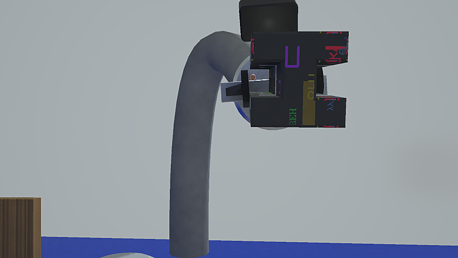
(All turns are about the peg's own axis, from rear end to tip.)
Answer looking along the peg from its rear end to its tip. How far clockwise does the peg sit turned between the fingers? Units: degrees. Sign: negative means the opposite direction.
-4.4

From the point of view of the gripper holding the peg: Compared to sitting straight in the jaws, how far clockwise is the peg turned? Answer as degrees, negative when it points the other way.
-4.4
